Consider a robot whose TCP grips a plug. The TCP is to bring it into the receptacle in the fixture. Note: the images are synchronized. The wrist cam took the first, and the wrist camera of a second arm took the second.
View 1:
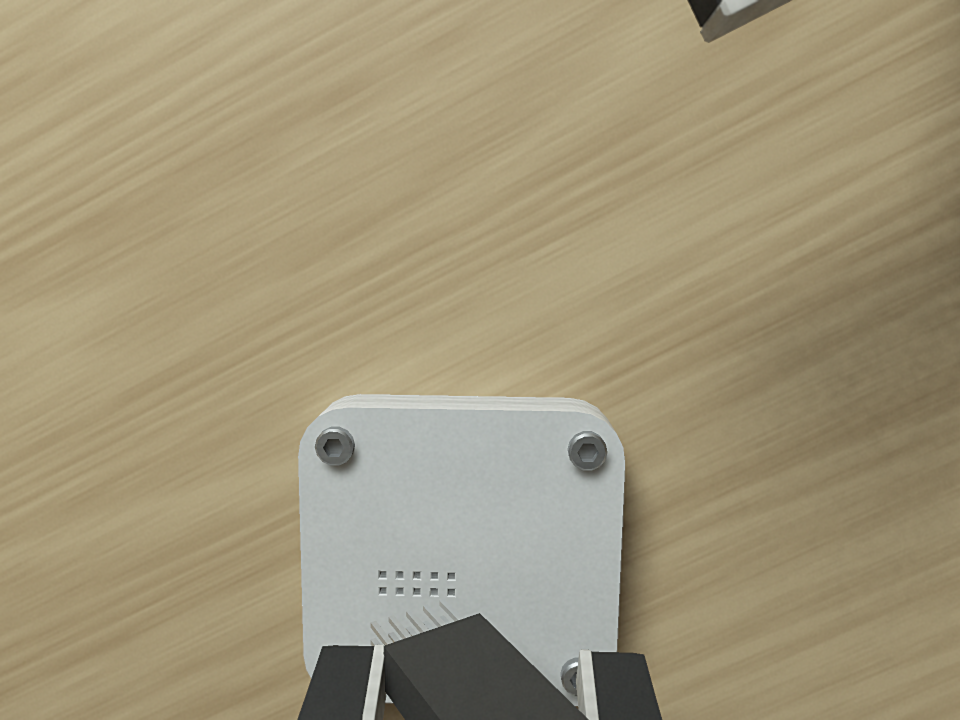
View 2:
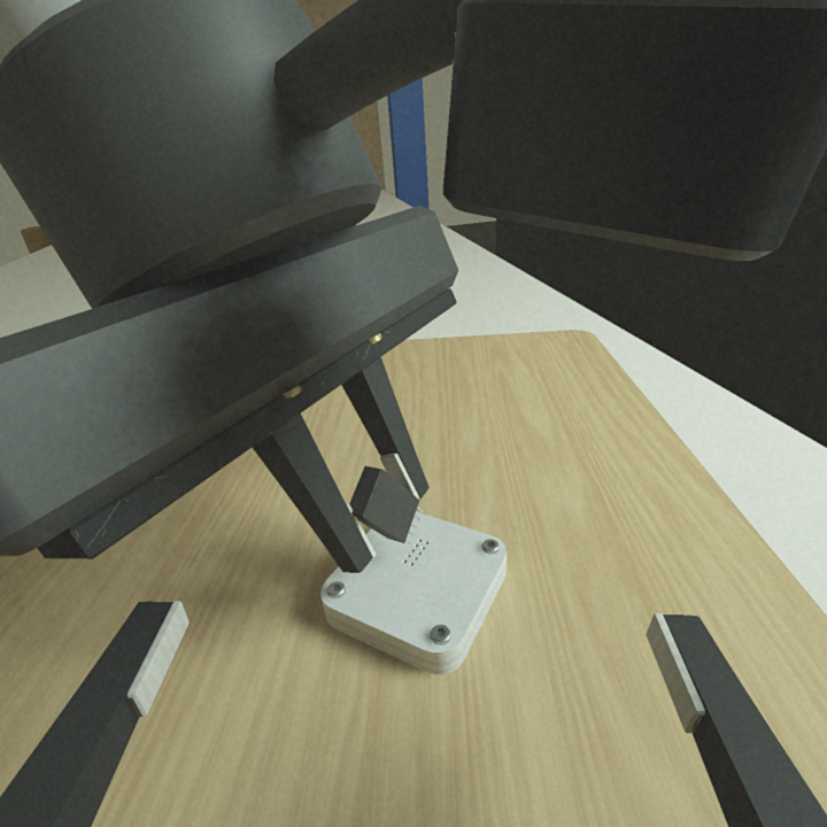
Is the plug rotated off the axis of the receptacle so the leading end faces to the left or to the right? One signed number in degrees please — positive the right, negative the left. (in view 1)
-35
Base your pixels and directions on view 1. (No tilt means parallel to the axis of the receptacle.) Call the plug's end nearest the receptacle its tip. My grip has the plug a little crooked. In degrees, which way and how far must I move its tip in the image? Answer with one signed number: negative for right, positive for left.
-35°
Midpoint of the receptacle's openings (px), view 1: (417, 584)
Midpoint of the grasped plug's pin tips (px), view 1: (408, 621)
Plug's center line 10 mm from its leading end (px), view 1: (445, 664)
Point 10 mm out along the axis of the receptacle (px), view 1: (409, 617)
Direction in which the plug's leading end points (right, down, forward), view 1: [-0.54, -0.25, 0.81]
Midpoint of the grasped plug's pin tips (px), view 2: (413, 526)
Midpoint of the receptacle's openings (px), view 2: (416, 551)
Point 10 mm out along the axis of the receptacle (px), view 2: (413, 528)
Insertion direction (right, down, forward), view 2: [0.07, 0.87, 0.49]
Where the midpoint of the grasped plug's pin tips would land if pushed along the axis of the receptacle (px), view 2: (416, 551)
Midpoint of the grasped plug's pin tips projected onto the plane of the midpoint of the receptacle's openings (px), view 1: (417, 584)
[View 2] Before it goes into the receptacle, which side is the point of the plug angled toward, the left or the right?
It's angled toward the right.
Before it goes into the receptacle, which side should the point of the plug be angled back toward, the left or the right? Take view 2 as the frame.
It should be angled back toward the left.
